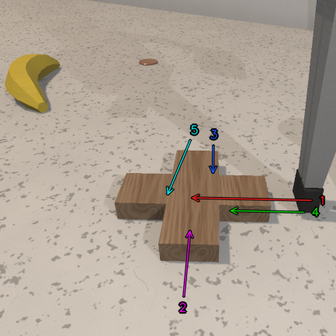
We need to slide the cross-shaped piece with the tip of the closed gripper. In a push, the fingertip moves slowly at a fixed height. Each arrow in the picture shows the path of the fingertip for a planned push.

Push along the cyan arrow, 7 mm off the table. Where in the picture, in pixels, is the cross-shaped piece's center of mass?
(194, 196)

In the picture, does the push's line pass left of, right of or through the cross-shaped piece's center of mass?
Left of it

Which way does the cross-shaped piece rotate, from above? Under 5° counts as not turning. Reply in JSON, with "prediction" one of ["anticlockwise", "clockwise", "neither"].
{"prediction": "anticlockwise"}
